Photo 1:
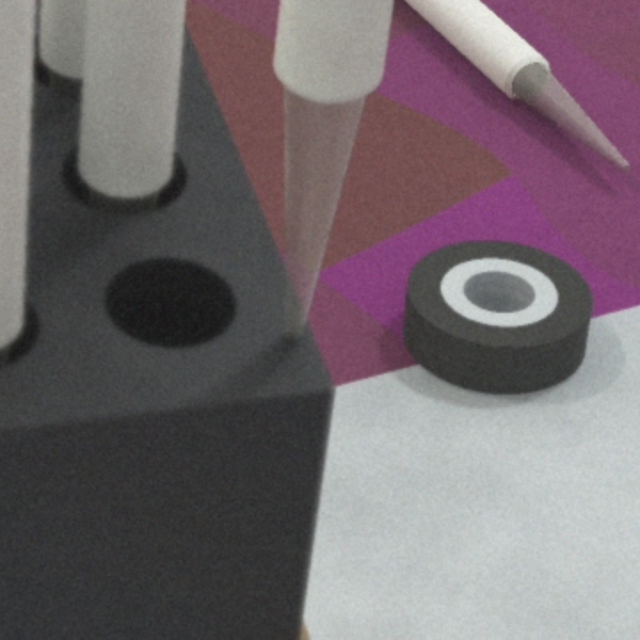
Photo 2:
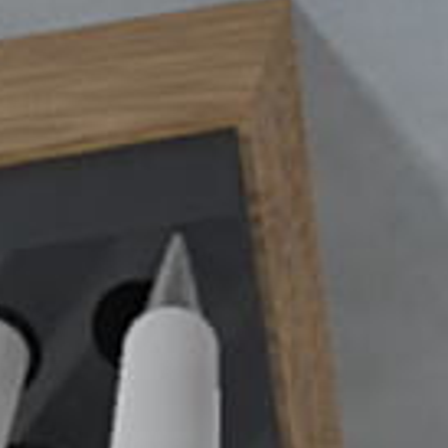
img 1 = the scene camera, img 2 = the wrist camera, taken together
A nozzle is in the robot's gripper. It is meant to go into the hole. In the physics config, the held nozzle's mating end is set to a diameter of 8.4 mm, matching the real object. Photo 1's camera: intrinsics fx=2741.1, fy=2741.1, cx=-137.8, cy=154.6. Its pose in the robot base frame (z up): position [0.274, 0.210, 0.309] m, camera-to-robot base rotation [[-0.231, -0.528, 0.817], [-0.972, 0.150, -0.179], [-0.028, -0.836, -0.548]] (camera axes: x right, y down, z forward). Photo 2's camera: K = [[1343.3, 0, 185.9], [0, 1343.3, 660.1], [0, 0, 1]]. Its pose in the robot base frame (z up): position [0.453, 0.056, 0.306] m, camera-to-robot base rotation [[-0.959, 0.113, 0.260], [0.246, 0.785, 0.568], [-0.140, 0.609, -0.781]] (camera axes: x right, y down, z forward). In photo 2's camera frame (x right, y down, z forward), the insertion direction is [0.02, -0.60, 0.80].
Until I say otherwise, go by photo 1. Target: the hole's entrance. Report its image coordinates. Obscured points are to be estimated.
(170, 302)
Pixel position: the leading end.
(293, 333)
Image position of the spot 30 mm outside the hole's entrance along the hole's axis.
(188, 89)
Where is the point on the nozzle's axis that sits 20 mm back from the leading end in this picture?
(311, 194)
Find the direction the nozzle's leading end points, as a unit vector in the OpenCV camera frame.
[0.01, 0.76, 0.65]
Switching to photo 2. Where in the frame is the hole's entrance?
(142, 328)
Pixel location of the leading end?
(177, 239)
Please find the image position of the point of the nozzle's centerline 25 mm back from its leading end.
(173, 311)
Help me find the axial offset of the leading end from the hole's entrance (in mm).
0 mm
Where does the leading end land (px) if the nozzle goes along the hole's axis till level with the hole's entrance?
(177, 239)
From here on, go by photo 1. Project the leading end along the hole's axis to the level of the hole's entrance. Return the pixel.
(293, 335)
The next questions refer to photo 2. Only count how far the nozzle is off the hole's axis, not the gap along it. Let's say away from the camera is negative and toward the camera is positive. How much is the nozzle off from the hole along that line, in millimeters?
+13 mm
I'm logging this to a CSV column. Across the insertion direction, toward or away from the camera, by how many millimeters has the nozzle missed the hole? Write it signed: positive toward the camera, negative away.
13
